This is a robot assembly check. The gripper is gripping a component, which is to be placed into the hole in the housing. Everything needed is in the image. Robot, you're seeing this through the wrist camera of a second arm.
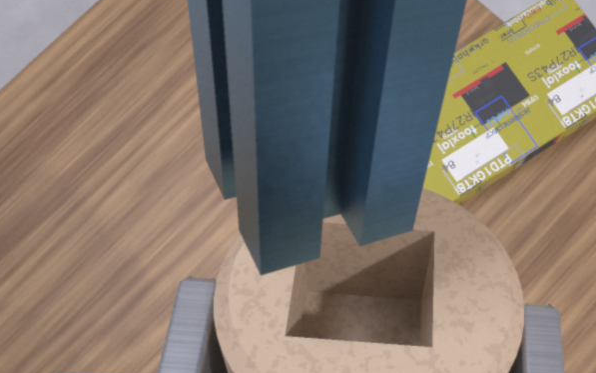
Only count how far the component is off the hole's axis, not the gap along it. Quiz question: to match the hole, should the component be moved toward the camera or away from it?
Toward it
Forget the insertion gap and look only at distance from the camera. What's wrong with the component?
Too far from the camera.
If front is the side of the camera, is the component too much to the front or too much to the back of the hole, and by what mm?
Too much to the back, 2.1 mm.
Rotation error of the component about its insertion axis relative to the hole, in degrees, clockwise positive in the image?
-29
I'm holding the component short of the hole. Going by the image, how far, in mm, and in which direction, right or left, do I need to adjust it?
7.7 mm, right
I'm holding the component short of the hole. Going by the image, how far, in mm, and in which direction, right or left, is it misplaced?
7.7 mm, left
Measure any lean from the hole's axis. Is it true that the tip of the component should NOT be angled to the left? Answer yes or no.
yes
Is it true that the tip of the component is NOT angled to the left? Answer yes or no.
no
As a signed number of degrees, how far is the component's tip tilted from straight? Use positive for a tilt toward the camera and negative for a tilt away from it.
+3°
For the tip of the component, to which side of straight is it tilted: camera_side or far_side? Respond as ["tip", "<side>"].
["tip", "camera_side"]
